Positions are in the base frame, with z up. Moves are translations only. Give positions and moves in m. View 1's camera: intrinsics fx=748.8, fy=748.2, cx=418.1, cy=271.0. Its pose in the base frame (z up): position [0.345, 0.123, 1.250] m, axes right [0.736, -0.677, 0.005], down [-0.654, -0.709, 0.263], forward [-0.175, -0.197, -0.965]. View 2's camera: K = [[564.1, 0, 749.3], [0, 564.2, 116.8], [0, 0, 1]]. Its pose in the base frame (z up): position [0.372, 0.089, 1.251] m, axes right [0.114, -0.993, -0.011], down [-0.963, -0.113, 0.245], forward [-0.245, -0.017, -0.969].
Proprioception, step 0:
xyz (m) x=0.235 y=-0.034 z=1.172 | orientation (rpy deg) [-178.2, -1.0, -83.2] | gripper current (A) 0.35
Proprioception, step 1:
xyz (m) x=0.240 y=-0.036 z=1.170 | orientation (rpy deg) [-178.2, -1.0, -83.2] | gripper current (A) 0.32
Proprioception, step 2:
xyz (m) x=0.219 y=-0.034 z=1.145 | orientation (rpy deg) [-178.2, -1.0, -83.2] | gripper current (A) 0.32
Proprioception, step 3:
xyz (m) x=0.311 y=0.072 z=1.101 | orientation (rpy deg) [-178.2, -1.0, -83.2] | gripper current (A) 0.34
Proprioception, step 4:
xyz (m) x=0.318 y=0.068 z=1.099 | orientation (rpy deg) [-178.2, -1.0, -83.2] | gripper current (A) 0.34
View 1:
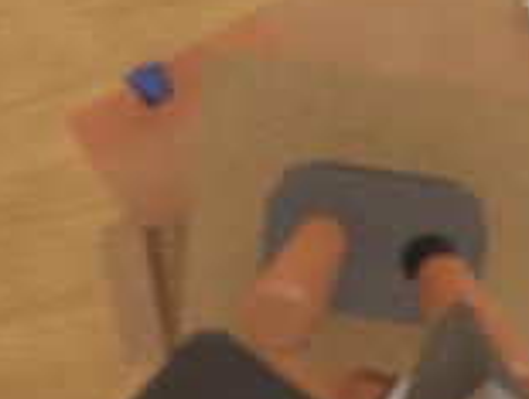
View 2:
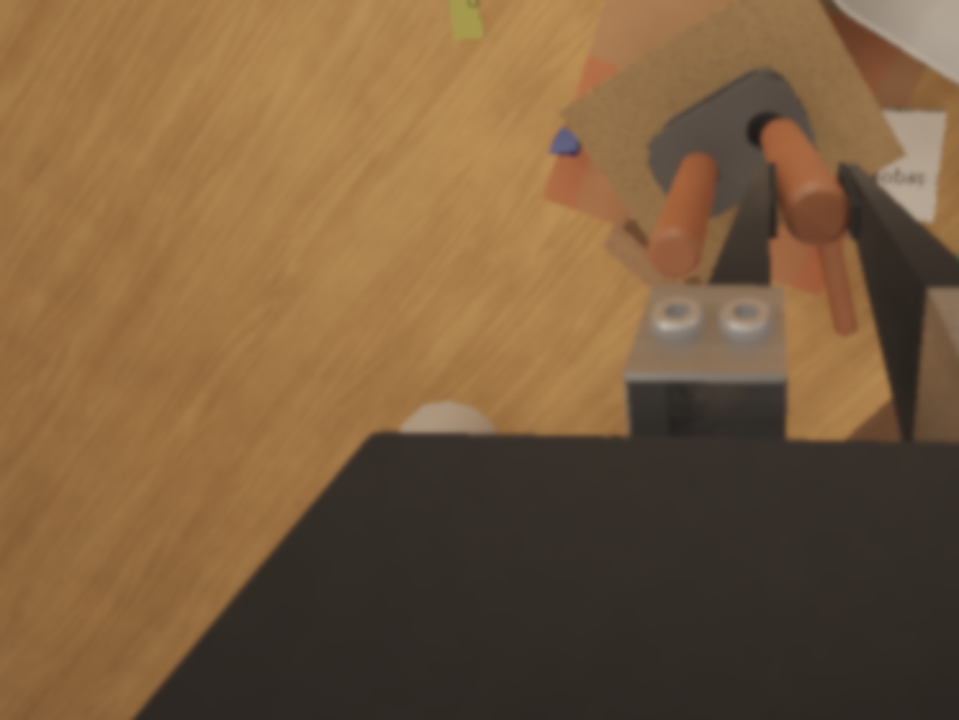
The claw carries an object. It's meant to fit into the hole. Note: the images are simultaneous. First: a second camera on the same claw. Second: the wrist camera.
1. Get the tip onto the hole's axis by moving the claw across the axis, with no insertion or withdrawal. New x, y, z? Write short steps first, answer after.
Now at x=0.318 y=0.068 z=1.099
Move by x=0.000 y=0.006 z=0.000
x: 0.318 + 0.000 = 0.318
y: 0.068 + 0.006 = 0.074
z: 1.099 + 0.000 = 1.099
=> x=0.318 y=0.074 z=1.099

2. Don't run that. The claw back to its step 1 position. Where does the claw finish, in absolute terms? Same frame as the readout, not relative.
x=0.240 y=-0.036 z=1.170
